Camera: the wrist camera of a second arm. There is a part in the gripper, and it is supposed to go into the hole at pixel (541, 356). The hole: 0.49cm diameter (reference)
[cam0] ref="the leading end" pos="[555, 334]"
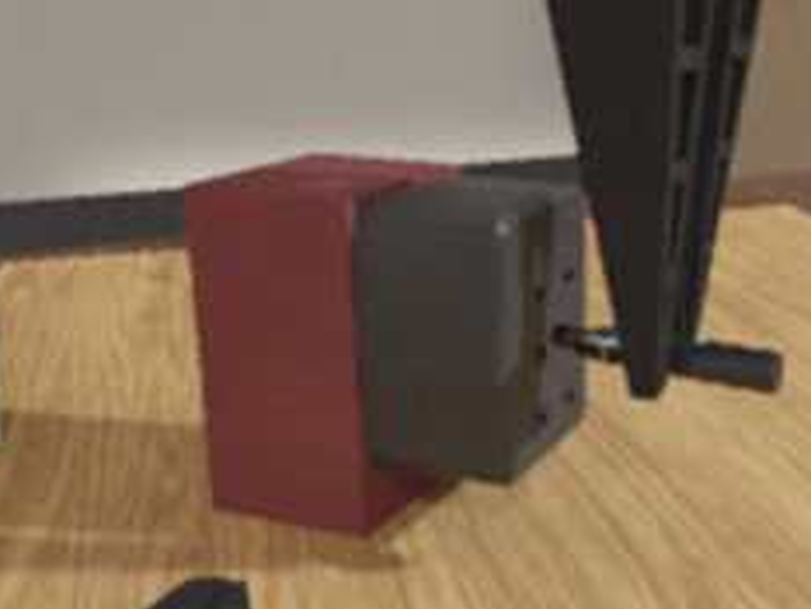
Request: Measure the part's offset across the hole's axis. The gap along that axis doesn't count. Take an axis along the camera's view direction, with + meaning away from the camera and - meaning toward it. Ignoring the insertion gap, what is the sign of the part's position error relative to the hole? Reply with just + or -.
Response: -
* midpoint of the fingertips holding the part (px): [662, 380]
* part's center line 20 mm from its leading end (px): [655, 352]
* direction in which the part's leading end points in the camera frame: [-0.93, -0.14, 0.34]
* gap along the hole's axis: 5.8 mm
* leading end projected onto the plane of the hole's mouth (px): [527, 330]
